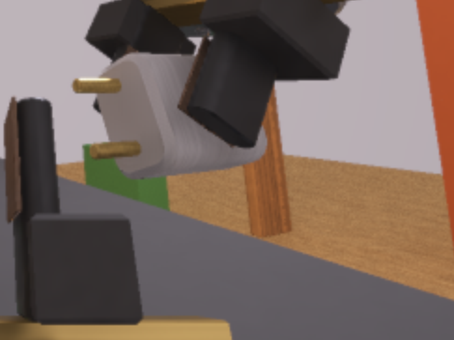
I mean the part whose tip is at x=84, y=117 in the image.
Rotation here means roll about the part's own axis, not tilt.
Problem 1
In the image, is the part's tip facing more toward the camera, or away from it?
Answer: toward
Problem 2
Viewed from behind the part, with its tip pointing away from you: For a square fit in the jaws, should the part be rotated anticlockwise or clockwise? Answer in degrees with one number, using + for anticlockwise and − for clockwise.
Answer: 20
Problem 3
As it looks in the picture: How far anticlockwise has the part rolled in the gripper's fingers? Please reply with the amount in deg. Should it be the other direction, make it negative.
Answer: 20
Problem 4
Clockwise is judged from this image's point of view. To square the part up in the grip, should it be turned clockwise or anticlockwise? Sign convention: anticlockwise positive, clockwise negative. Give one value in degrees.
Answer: -20
